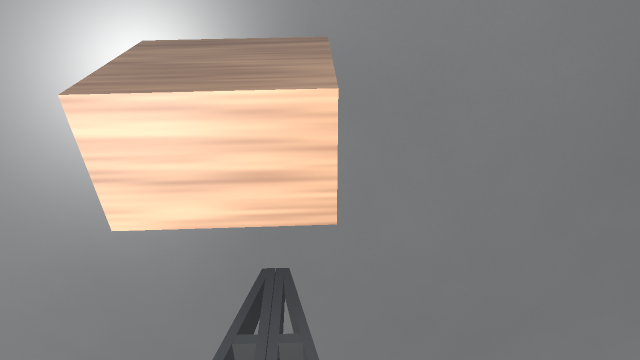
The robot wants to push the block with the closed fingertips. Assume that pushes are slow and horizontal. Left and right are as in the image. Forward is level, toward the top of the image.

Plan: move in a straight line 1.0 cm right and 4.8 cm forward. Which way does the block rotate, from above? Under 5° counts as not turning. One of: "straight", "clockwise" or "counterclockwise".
counterclockwise

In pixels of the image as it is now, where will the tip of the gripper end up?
(305, 131)

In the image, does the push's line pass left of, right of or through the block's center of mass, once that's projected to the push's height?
Right of it

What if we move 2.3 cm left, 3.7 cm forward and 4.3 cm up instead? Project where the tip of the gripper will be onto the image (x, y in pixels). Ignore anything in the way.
(88, 324)

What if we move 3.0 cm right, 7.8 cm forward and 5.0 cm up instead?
(547, 52)

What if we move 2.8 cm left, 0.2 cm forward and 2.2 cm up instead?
(155, 342)

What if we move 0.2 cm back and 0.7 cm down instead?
(278, 263)
